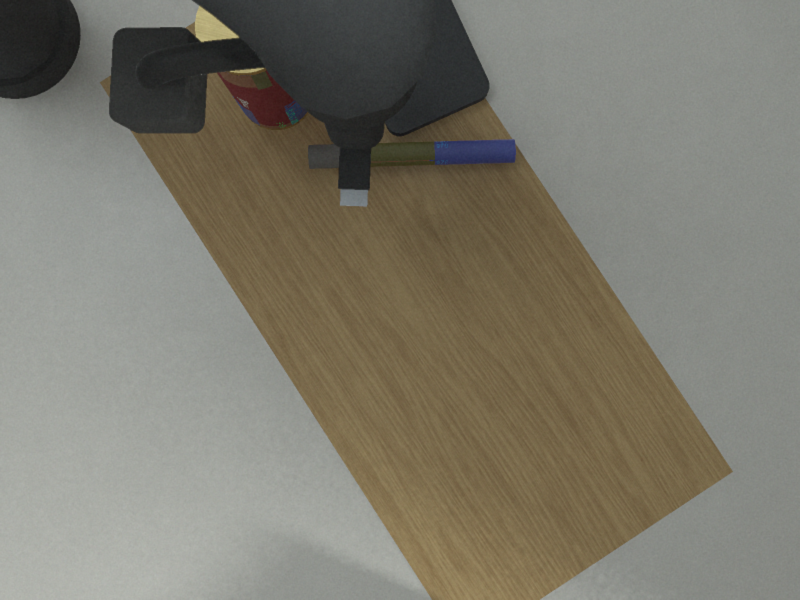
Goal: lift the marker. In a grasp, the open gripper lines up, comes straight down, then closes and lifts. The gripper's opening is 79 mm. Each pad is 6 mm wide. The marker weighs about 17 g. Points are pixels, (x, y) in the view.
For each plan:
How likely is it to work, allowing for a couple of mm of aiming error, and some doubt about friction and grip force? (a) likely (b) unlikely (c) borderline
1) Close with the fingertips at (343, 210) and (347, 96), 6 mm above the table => a
